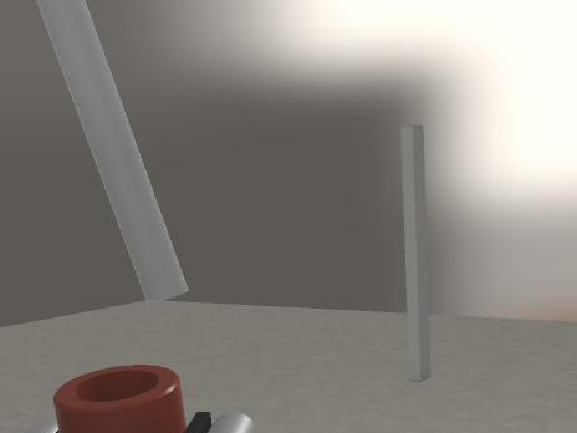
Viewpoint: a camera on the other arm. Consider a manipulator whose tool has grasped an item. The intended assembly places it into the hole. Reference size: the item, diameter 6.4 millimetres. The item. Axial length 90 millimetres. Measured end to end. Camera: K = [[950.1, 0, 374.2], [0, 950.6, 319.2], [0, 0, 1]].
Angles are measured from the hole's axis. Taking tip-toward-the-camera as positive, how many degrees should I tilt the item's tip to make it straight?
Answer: -10 degrees

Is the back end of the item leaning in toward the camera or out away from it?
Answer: away

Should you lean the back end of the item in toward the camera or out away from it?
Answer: toward

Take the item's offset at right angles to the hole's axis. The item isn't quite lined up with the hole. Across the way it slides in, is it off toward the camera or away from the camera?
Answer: away

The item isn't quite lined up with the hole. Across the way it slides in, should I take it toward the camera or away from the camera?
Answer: toward

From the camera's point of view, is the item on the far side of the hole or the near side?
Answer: The far side

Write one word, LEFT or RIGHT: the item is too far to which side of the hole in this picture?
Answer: RIGHT

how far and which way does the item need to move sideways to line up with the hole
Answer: 9 mm left

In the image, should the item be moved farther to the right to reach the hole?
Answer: No

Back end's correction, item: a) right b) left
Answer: a
